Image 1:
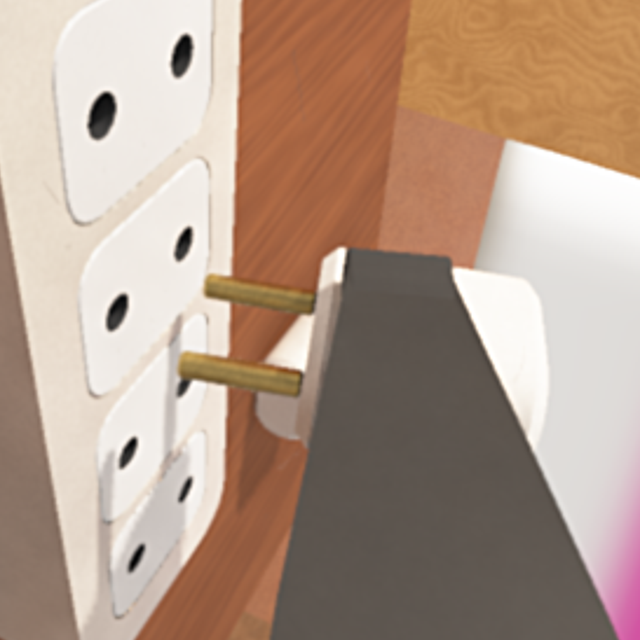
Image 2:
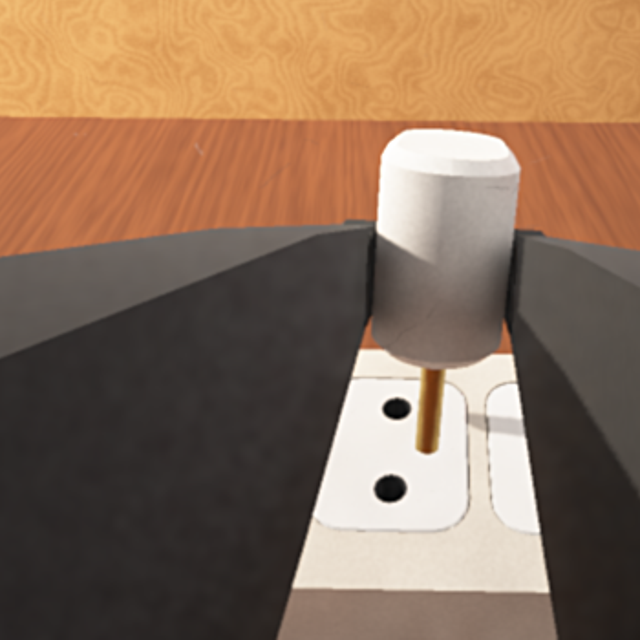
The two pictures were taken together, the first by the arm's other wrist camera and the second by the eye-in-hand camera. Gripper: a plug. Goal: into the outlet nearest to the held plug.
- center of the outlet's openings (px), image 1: (152,276)
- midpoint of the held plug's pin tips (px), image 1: (192,322)
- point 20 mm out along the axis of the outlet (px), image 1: (267,321)
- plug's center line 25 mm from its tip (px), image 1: (349,349)
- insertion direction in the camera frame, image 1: [-0.91, -0.35, 0.24]
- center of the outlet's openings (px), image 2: (393,446)
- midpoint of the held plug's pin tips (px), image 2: (428,421)
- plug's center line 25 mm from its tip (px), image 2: (439,297)
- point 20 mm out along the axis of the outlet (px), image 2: (395,371)
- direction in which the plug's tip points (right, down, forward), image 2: [-0.09, 0.97, 0.22]
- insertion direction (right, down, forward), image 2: [-0.07, 0.85, 0.52]
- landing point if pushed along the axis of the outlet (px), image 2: (426,446)
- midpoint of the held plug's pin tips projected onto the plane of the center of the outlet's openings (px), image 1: (153,307)
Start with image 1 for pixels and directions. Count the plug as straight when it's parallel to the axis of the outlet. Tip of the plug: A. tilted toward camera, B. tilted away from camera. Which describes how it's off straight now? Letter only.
A
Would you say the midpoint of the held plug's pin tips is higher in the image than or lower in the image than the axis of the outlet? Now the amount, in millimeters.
4.3 mm lower
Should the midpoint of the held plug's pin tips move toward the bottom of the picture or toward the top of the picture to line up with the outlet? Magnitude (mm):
4.3 mm up
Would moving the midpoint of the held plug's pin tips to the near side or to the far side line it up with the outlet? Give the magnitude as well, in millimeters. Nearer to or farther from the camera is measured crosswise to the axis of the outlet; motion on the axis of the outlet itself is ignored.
4.7 mm to the near side
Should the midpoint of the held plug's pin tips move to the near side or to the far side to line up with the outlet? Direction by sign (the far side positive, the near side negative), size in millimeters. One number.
-4.7
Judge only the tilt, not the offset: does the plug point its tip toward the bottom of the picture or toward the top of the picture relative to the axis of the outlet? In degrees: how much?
11.8 deg down
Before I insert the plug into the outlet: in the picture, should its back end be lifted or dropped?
Dropped
